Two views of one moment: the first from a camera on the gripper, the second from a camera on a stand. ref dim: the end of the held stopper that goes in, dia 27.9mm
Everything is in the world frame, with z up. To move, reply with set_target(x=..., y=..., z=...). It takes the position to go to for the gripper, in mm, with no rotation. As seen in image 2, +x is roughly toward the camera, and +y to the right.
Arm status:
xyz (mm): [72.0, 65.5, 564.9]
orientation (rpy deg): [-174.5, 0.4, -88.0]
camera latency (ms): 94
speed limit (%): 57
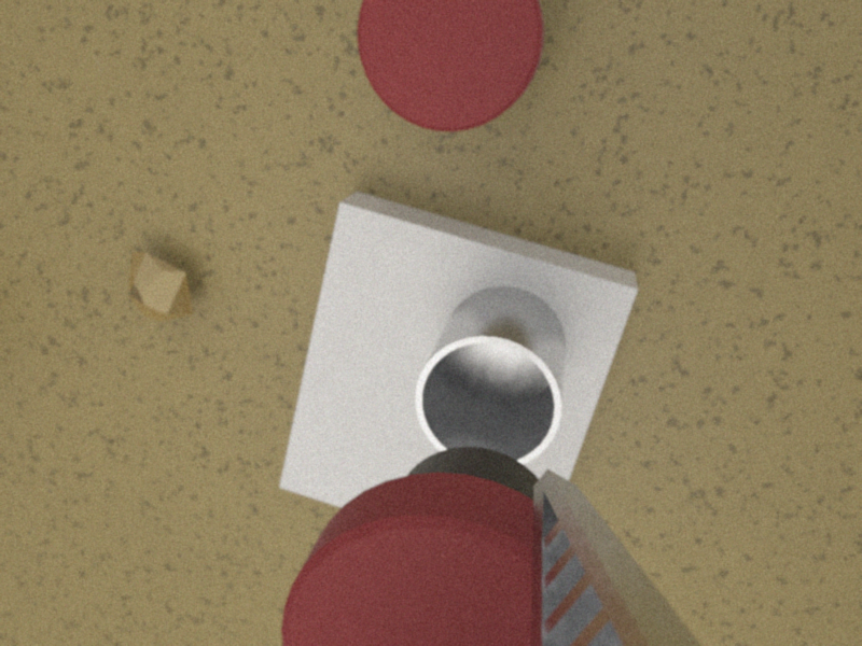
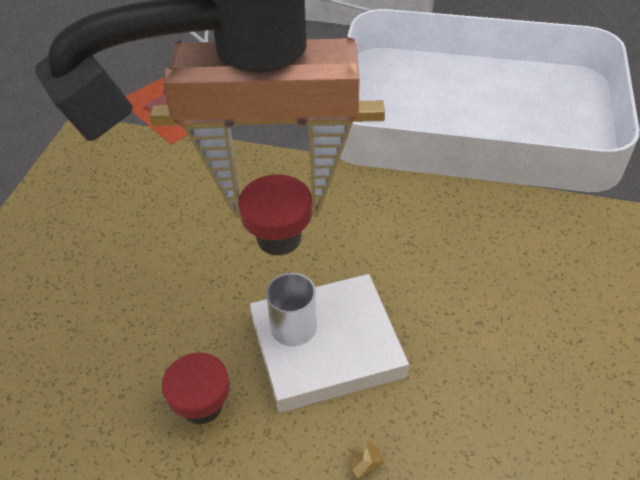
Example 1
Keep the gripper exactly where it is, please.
set_target(x=72.0, y=65.5, z=564.9)
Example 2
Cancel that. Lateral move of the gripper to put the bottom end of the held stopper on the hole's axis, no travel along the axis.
set_target(x=73.5, y=69.7, z=564.9)
